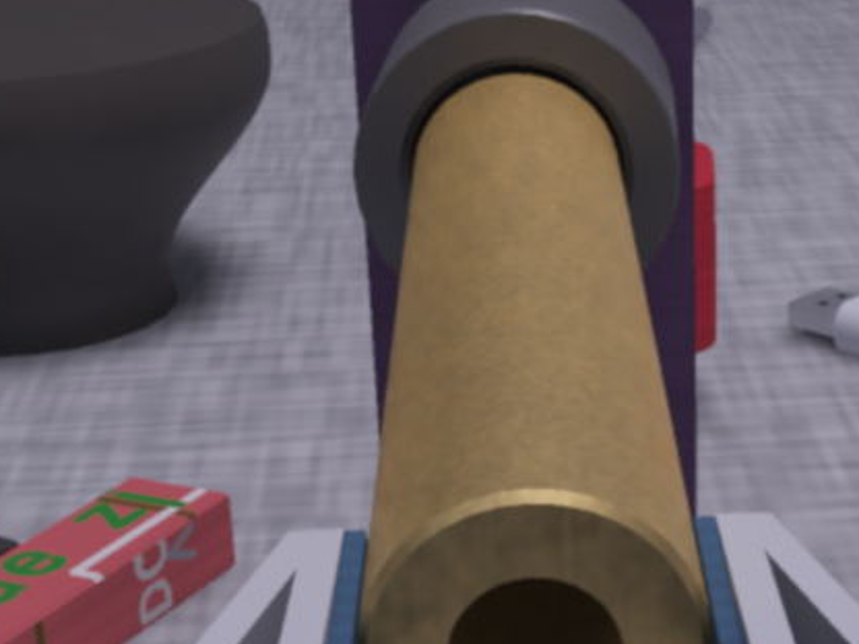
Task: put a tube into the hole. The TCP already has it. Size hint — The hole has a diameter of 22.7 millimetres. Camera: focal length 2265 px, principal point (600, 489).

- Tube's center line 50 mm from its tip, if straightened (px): (491, 331)

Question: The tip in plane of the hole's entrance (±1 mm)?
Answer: Yes

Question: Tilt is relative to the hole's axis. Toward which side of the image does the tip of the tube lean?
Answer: Left

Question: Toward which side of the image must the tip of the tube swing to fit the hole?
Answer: Right
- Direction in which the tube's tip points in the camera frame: [-0.04, -0.39, 0.92]

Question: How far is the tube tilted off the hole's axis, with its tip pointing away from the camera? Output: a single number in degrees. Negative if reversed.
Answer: +1

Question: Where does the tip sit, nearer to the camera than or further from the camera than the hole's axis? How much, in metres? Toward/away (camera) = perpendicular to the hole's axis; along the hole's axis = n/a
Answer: 0.0000 m
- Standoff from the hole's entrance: 0.0007 m
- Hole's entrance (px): (516, 173)
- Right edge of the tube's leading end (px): (616, 191)
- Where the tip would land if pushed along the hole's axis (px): (516, 174)
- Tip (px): (516, 175)
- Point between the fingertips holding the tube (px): (531, 552)
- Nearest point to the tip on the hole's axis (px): (516, 175)
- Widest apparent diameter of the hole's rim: 217 px
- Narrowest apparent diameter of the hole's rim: 209 px
